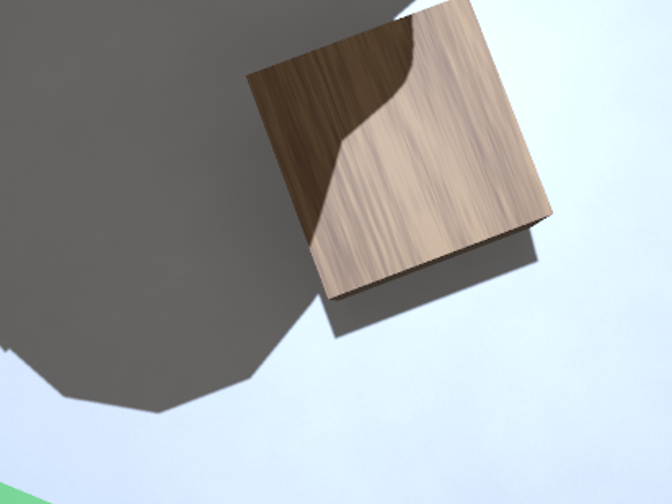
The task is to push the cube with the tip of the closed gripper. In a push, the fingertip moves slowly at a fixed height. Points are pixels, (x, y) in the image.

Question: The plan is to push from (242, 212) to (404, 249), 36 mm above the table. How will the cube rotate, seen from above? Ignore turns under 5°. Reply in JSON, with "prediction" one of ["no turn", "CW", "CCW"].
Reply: {"prediction": "CCW"}
